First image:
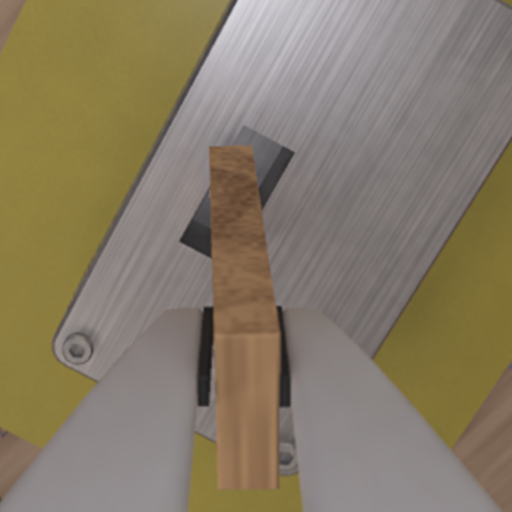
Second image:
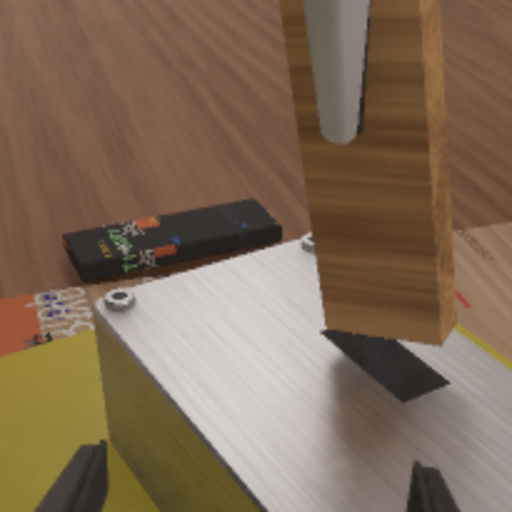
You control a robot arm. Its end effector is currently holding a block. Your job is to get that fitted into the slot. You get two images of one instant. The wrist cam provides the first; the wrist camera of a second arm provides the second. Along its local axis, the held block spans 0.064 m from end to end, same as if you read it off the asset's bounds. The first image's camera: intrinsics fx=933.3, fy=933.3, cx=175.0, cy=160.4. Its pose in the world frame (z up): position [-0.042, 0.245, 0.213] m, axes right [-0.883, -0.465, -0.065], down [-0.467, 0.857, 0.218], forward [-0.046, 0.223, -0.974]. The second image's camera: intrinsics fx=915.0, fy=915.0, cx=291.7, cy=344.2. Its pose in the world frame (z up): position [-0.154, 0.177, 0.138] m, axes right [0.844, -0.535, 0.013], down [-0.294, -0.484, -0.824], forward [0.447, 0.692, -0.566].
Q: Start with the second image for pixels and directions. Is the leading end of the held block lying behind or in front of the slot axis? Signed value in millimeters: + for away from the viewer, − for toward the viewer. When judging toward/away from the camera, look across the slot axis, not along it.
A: +1
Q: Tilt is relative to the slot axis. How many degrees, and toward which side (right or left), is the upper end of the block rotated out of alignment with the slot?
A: 9° to the left
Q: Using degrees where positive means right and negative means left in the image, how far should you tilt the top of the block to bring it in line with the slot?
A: 9°
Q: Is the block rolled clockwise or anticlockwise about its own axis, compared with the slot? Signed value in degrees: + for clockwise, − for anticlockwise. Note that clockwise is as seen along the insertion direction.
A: -29
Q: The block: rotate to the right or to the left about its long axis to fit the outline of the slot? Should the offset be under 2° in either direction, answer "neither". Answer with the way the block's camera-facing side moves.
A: Left
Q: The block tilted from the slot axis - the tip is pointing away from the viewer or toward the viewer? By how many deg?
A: 1° toward
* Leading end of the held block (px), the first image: (231, 202)
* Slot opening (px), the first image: (236, 197)
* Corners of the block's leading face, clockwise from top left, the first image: (209, 145), (251, 144), (252, 257), (211, 258)
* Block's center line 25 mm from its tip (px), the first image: (236, 265)
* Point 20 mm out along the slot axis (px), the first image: (235, 227)
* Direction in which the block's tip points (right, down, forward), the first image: [0.02, -0.37, 0.93]
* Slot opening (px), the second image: (382, 356)
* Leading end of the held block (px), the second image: (390, 327)
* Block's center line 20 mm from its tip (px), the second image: (380, 229)
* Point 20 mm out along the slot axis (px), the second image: (390, 263)
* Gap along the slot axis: 6 mm
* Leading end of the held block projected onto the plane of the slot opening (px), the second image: (388, 355)
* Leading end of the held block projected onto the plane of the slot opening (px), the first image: (231, 194)
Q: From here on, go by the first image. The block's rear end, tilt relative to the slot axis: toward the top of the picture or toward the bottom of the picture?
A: Down
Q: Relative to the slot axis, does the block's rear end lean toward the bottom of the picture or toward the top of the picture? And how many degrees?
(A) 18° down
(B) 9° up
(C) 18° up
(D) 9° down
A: D
